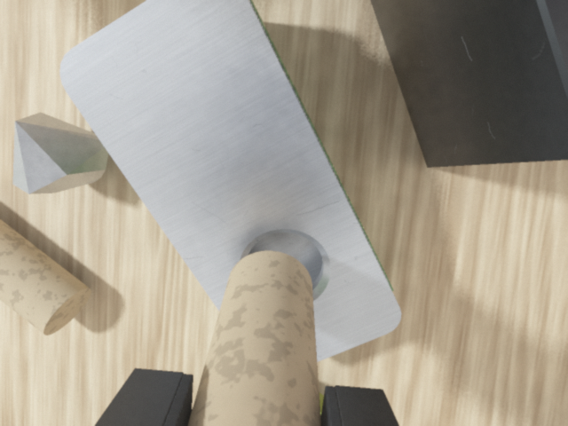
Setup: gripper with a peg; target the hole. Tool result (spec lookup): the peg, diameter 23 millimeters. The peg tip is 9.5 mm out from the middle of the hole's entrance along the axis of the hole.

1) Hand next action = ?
Tilt the peg's back end 3 degrees to the near side, pivoting on its tip. Shift the peg 3.9 mm right. Then guide it straight in.
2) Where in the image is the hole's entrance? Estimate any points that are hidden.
(284, 271)
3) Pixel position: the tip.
(270, 287)
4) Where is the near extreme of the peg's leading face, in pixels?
(271, 250)
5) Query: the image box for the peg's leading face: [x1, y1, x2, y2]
[228, 250, 312, 320]
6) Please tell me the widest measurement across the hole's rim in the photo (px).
79 px
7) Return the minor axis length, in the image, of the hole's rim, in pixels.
69 px
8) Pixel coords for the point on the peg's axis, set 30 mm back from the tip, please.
(260, 375)
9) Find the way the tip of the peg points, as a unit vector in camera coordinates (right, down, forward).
[0.03, -0.42, 0.91]
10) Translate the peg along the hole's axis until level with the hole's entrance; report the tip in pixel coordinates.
(271, 269)
